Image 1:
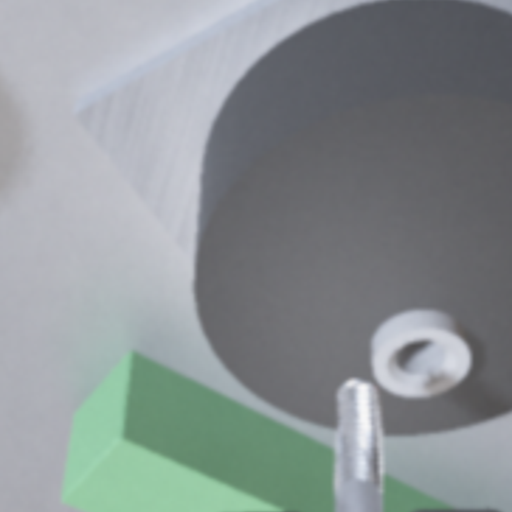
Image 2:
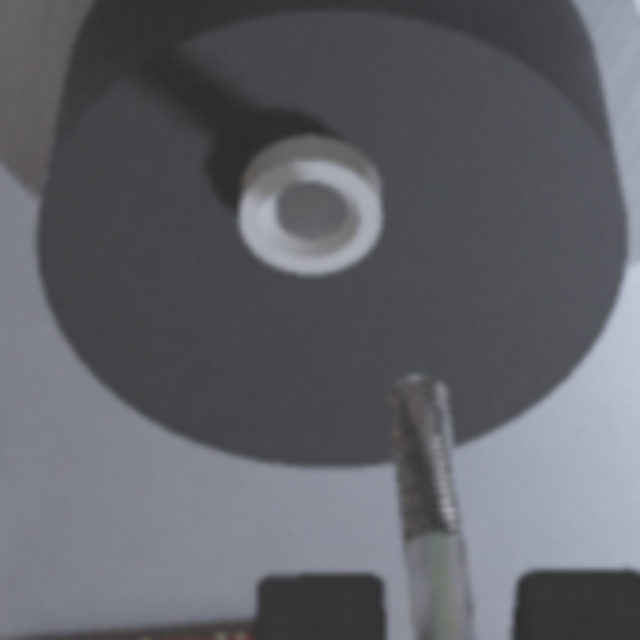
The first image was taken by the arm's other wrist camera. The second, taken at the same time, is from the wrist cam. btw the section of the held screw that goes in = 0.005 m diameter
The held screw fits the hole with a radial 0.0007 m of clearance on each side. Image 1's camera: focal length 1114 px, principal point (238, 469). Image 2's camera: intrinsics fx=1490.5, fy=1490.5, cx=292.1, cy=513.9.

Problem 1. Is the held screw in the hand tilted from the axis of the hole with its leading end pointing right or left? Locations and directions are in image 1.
right
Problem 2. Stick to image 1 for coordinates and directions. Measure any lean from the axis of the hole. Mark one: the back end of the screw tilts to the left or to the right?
left
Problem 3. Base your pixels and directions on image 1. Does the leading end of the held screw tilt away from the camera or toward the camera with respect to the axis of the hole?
away
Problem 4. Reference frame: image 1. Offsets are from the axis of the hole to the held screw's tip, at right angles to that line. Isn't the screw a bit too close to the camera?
Yes
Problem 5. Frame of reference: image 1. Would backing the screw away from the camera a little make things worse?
No
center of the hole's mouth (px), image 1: (421, 363)
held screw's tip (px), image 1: (359, 395)
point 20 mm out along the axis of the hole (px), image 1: (436, 485)
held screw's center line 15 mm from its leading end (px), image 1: (358, 488)
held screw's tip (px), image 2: (416, 392)
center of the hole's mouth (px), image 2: (310, 219)
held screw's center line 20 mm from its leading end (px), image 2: (440, 595)
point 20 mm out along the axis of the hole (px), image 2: (307, 385)
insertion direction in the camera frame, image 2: [0.02, -0.77, 0.64]
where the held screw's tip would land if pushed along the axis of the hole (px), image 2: (411, 288)
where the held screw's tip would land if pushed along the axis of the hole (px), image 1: (353, 318)
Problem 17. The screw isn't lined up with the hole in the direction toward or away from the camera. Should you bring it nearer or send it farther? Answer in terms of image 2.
Nearer
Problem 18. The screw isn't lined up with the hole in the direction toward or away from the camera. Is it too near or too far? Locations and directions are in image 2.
Too far
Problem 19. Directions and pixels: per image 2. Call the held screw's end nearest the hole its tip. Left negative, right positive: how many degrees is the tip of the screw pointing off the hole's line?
-3°
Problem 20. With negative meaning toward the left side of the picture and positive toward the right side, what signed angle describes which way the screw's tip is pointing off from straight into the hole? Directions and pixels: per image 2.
-3°
